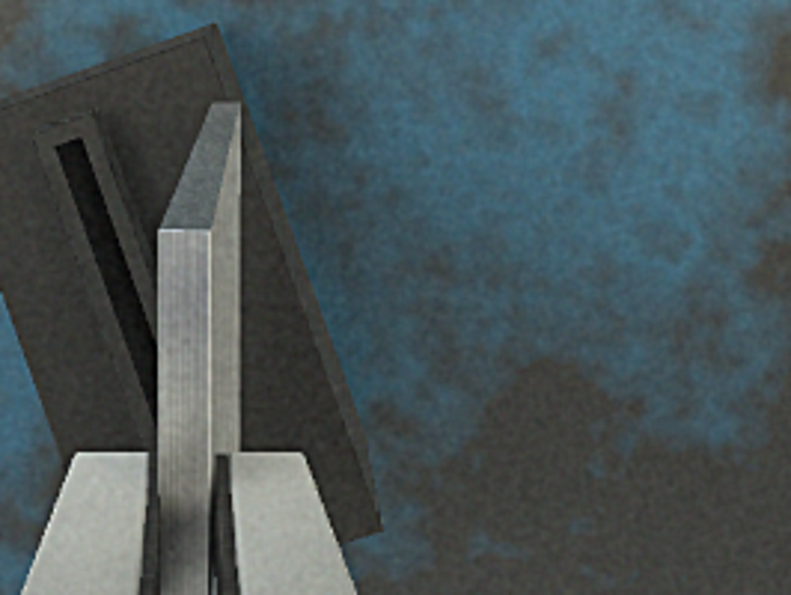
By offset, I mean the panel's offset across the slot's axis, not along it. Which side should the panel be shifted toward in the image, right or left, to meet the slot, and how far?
Left, 15.6 mm

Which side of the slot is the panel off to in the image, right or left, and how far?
Right, 15.6 mm

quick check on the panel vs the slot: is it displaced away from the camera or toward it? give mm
toward the camera, 11.0 mm

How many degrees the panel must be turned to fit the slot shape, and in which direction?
20° counterclockwise

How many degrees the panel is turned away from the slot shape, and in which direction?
20° clockwise
